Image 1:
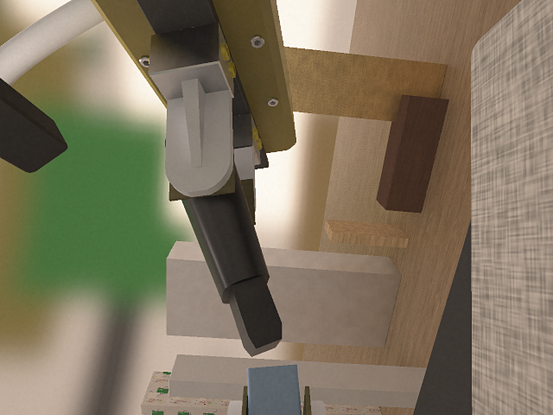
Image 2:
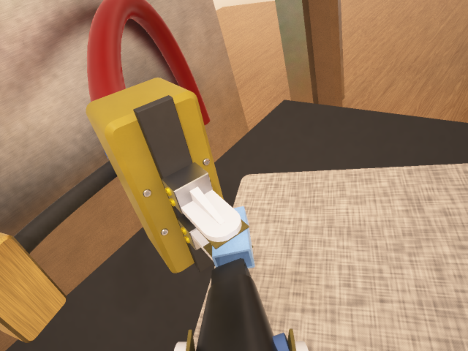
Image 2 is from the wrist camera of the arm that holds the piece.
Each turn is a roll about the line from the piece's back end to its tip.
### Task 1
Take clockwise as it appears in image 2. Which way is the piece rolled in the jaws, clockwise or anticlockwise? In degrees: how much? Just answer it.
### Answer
Anticlockwise, 20°
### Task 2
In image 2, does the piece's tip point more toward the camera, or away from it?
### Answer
Away
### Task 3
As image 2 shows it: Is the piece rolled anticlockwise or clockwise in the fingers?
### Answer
Anticlockwise
